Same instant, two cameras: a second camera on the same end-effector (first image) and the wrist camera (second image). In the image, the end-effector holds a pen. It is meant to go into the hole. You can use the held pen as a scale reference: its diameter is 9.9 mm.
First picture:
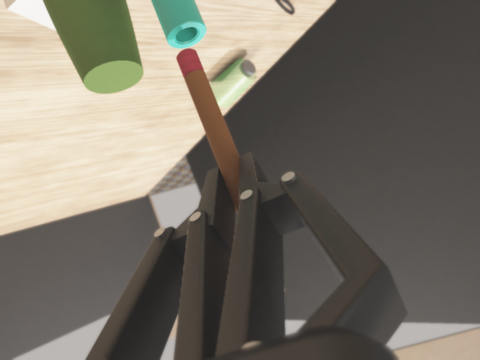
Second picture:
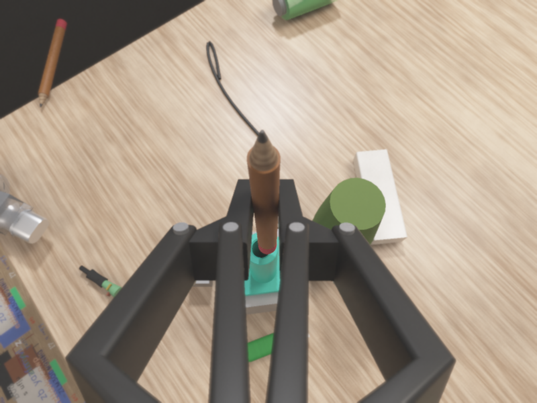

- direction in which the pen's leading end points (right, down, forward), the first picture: [-0.37, -0.92, 0.13]
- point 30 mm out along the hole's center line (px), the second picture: (259, 233)
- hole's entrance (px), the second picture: (261, 248)
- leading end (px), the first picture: (185, 53)
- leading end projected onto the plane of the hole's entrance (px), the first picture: (180, 39)
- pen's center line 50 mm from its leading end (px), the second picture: (266, 215)
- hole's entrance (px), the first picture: (187, 36)
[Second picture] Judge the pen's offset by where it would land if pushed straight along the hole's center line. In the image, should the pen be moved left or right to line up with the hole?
Left
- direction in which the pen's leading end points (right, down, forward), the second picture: [0.01, 0.36, 0.93]
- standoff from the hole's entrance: 7.3 mm
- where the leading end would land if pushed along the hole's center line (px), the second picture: (267, 248)
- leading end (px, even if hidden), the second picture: (267, 245)
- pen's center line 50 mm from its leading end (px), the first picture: (226, 154)
